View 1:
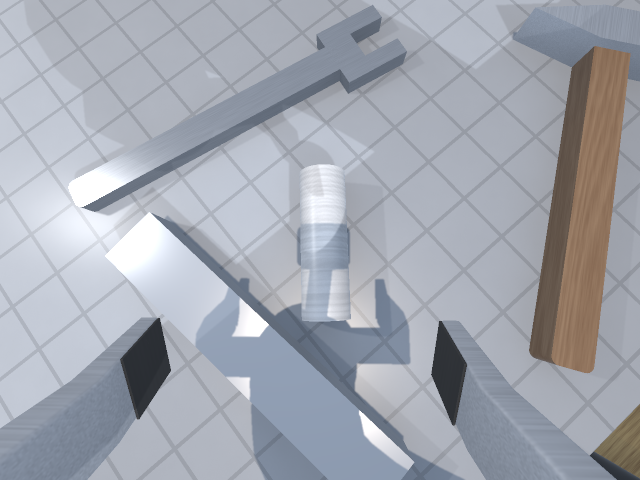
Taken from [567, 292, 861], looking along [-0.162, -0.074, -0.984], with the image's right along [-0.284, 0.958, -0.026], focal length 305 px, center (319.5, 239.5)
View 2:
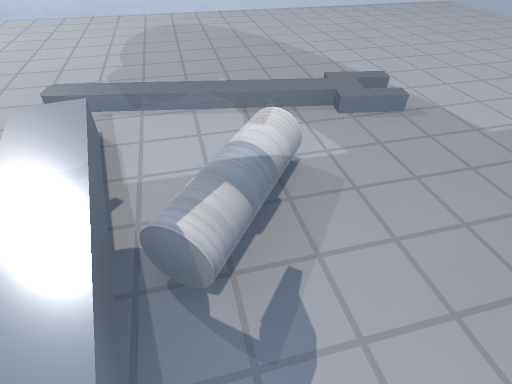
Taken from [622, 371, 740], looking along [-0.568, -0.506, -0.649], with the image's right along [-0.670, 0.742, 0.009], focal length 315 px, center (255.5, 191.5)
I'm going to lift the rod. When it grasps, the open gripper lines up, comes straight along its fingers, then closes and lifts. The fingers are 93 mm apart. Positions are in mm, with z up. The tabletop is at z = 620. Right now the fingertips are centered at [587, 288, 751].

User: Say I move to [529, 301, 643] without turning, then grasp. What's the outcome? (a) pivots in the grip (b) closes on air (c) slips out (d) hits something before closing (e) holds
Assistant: e

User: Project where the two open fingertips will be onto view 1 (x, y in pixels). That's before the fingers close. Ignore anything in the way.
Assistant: [290, 246] and [419, 246]

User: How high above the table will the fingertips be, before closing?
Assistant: 23 mm

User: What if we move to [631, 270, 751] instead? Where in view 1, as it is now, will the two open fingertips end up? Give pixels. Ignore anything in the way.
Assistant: [69, 461] and [351, 468]

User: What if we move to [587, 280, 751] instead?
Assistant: [144, 338] and [411, 341]

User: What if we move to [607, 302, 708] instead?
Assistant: [225, 381] and [423, 384]

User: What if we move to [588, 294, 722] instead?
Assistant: [213, 339] and [426, 342]

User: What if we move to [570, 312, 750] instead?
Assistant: [246, 317] and [512, 320]

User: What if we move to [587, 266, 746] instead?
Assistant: [117, 325] and [370, 327]

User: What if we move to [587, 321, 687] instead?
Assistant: [282, 344] and [454, 346]
